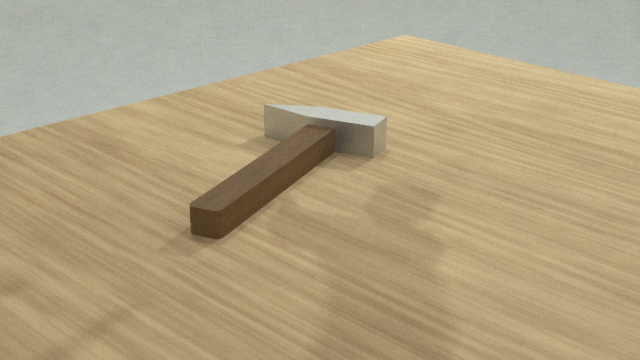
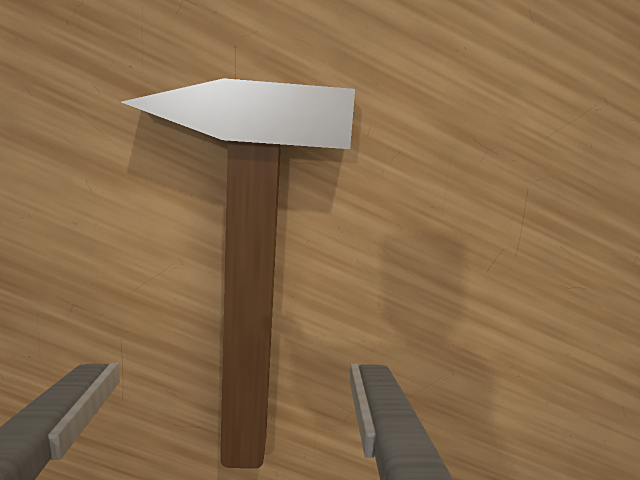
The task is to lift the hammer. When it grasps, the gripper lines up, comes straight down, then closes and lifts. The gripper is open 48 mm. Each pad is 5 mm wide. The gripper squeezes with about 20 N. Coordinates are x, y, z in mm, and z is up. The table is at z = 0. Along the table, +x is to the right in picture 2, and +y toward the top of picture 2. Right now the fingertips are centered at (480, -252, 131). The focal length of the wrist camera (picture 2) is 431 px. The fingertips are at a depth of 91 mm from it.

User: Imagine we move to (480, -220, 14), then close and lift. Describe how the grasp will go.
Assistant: It's held firmly, and lifts cleanly.

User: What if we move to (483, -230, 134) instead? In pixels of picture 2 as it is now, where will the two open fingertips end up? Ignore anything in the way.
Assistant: (117, 274) and (367, 277)

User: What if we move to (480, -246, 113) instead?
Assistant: (147, 313) and (342, 315)

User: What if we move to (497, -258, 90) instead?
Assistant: (233, 321) and (389, 322)

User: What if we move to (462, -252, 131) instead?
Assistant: (31, 373) and (265, 374)

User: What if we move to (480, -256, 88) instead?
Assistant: (178, 312) and (334, 314)
